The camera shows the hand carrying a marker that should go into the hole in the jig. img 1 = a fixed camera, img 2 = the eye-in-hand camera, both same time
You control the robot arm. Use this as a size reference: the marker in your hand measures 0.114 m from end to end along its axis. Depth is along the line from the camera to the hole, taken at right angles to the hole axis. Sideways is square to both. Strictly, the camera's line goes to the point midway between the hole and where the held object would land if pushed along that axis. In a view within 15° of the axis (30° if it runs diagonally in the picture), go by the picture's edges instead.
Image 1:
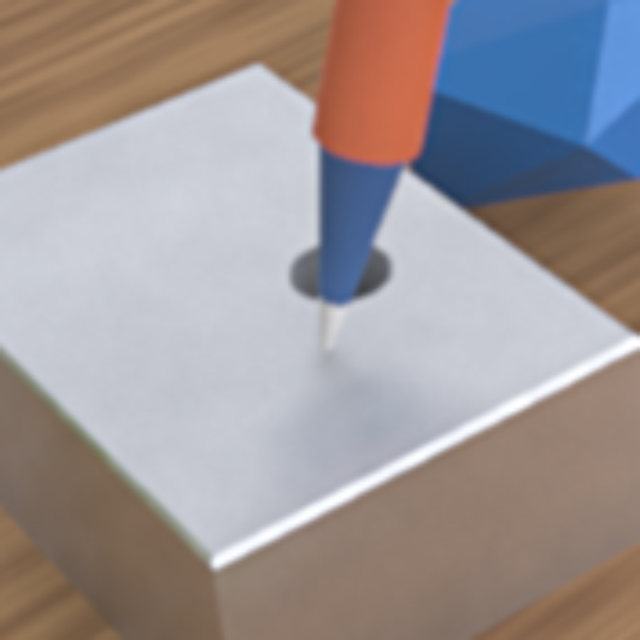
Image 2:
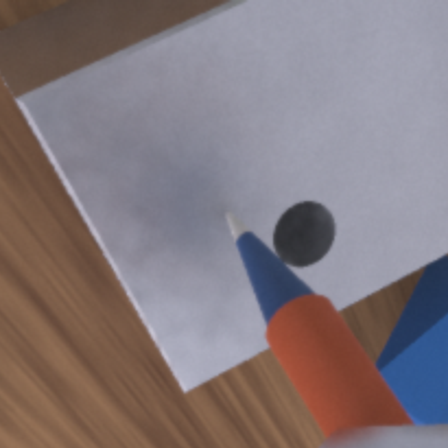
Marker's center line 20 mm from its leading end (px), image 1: [351, 214]
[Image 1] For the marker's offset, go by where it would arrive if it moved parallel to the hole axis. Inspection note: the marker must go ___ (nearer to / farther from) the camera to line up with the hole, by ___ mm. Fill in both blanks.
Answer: Farther from, 17 mm
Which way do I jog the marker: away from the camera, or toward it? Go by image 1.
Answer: away
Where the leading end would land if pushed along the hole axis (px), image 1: [325, 351]
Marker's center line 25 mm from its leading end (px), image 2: [286, 302]
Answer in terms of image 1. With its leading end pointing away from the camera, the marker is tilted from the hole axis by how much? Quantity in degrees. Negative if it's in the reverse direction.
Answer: -8
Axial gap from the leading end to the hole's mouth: 0 mm
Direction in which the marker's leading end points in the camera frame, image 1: [-0.19, 0.89, 0.42]
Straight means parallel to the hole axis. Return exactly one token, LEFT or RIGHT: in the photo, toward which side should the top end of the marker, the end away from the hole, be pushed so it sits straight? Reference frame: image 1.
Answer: LEFT
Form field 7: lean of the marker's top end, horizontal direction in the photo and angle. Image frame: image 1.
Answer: Right, 15°
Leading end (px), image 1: [325, 349]
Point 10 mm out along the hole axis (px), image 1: [334, 211]
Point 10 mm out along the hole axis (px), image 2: [325, 256]
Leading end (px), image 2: [229, 214]
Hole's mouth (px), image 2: [304, 235]
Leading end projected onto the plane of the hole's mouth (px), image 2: [228, 214]
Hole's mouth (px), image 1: [340, 271]
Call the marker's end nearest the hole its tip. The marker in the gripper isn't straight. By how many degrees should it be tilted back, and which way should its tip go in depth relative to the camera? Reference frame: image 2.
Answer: 15°, tip away from the camera
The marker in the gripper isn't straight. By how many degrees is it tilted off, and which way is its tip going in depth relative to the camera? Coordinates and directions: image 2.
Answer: 15°, tip toward the camera
